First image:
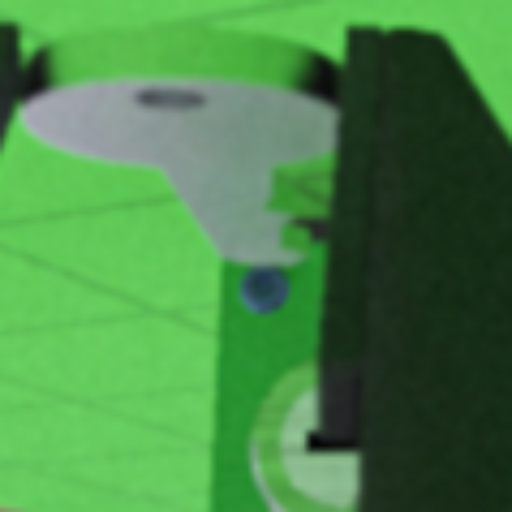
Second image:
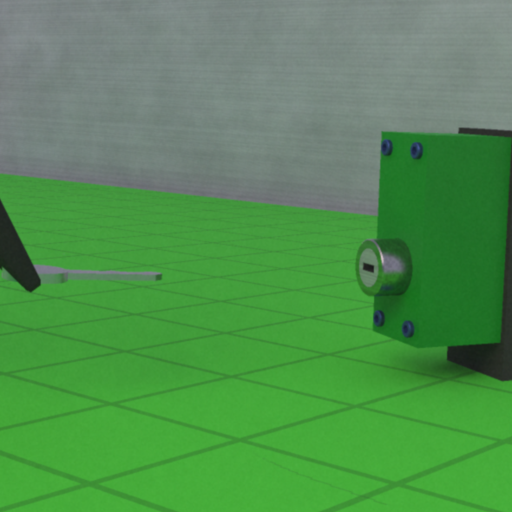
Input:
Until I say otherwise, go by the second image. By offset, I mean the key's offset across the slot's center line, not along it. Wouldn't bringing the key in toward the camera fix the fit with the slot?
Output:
No
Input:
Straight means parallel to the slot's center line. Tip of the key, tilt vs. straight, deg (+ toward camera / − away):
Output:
-2.5°
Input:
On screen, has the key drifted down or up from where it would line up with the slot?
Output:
Down
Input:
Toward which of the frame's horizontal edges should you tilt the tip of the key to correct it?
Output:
Toward the top edge
